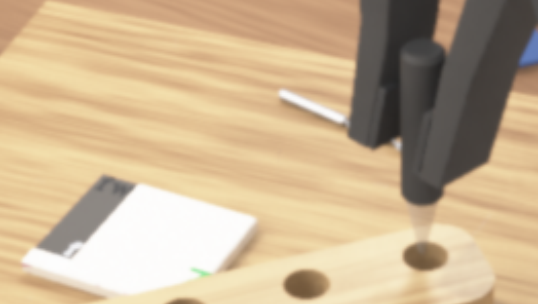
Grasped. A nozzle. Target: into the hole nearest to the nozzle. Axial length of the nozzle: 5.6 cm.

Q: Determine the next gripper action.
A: It's lined up and straight, so slide it straight in.
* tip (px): (421, 251)
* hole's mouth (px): (425, 256)
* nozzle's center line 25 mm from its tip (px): (422, 165)
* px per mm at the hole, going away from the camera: 2.7
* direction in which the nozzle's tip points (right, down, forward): [0.00, 0.72, 0.70]
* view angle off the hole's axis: 50°
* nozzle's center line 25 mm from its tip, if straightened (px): (423, 166)
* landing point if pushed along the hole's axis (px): (421, 255)
